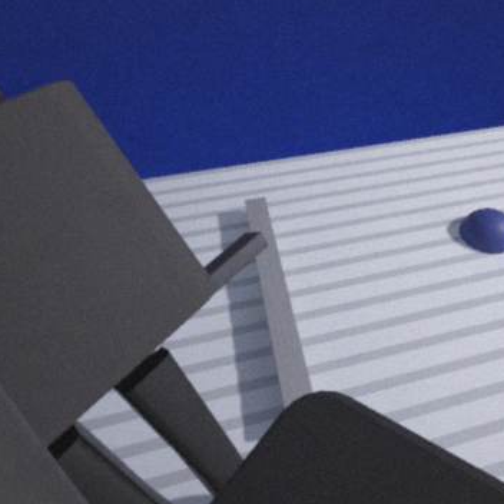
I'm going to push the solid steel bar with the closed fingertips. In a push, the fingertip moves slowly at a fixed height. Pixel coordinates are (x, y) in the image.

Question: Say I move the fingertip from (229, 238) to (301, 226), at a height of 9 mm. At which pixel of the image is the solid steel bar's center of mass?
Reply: (274, 293)

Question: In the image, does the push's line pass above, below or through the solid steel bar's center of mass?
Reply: Above it

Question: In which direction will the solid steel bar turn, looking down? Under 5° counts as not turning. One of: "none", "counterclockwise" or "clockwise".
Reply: clockwise
